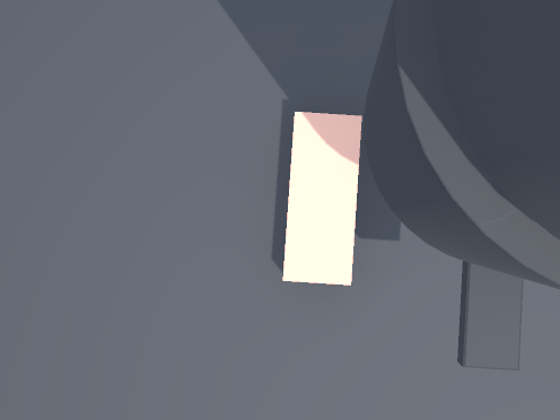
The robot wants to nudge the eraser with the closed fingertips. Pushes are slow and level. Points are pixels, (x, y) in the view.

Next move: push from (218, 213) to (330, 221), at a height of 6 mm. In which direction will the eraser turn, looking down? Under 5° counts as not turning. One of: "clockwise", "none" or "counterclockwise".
counterclockwise
